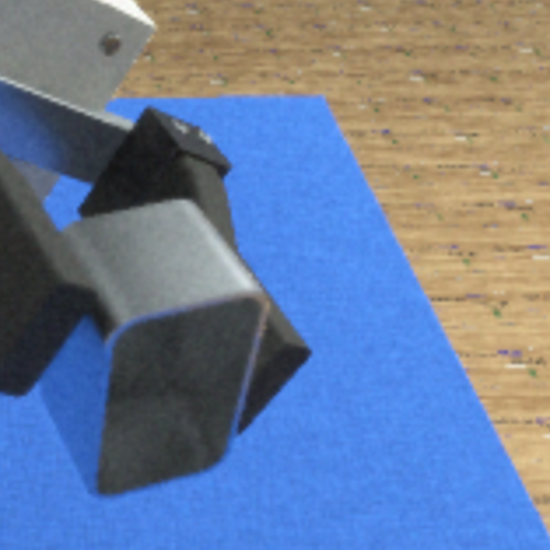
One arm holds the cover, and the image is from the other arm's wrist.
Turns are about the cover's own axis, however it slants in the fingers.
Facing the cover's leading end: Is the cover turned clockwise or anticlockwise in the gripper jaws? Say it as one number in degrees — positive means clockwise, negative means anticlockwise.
-30.5
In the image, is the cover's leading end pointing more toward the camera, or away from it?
toward
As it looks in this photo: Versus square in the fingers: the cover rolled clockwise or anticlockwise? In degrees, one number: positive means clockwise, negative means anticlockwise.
-30.5
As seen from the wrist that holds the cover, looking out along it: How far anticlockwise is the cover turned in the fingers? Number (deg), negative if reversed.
-30.5
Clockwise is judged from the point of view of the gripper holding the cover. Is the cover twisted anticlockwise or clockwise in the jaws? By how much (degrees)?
30.5° clockwise
